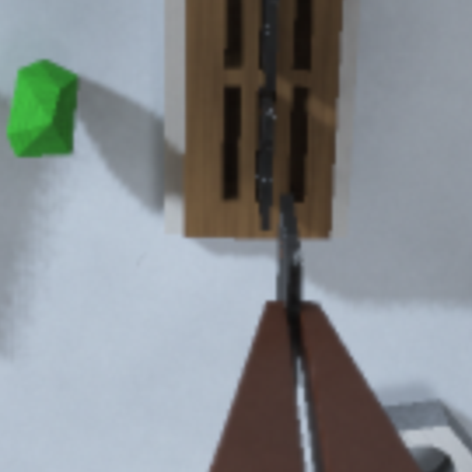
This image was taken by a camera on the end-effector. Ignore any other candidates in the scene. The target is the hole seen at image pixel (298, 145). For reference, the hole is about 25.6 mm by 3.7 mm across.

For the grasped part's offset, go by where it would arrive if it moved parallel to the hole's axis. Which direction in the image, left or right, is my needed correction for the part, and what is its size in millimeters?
Right, 5.5 mm

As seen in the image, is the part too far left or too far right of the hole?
Too far left

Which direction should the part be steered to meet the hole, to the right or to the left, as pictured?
It should be steered to the right.

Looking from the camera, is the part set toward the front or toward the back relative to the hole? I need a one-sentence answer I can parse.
It is set toward the front.
